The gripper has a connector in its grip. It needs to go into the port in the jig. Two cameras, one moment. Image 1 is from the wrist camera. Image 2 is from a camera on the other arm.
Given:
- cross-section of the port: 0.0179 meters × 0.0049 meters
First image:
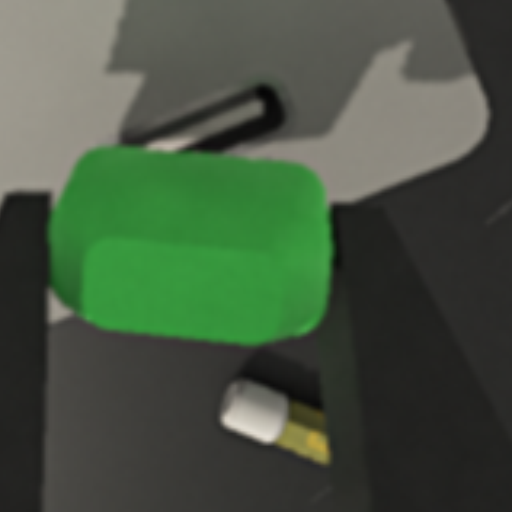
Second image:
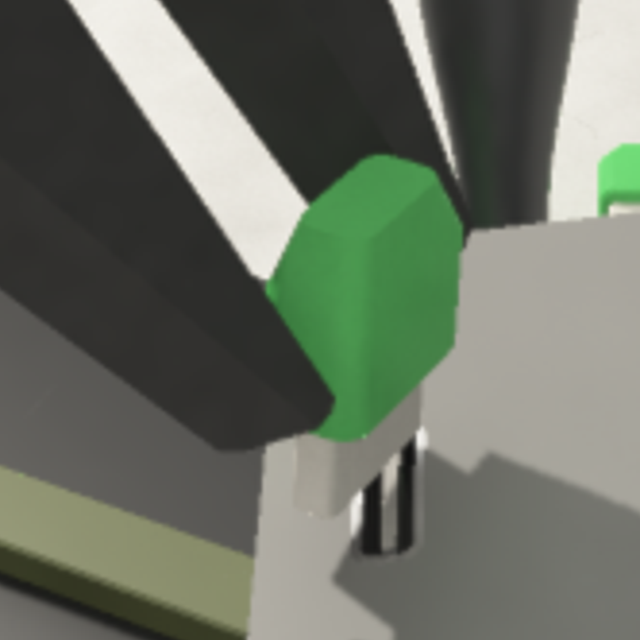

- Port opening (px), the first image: (189,139)
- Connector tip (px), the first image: (202,176)
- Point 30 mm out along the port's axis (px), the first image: (222,317)
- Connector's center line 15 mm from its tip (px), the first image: (192,231)
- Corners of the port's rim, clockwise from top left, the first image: (88,155), (271,78), (292,124), (110,199)
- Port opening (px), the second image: (388,490)
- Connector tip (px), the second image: (357,466)
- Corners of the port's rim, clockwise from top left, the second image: (364,432), (416,426), (413,553), (359,559)
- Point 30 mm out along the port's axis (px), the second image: (328,217)
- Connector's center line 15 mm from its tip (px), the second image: (364,326)
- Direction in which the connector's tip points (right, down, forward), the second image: [-0.08, 0.81, 0.58]
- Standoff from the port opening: 3.2 mm
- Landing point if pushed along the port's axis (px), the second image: (363,493)
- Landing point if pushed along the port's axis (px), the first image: (199,160)
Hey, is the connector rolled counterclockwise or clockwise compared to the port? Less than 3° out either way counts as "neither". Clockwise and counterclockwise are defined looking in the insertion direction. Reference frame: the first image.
Clockwise
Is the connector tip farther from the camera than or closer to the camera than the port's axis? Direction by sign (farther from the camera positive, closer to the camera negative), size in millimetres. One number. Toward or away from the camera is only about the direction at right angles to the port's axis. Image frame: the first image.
2.2
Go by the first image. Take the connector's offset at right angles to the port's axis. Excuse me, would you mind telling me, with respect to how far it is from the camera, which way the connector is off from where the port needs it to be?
Too far from the camera
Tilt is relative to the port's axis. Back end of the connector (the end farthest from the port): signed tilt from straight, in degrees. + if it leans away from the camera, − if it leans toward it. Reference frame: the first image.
-11°
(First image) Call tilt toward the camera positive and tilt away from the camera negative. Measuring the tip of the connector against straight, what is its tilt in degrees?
-11°
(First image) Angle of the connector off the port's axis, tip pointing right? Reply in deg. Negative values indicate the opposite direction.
6
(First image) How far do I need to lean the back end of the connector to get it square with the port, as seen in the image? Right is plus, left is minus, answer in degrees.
6°
